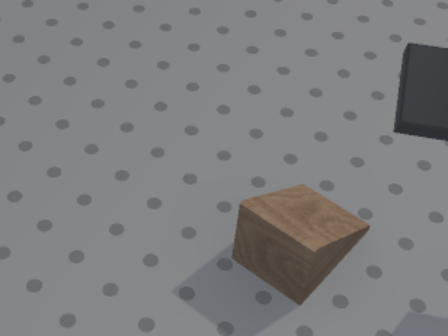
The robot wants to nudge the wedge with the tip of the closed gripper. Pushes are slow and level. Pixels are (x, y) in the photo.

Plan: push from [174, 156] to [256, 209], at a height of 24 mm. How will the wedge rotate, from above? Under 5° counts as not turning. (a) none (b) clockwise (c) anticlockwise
c
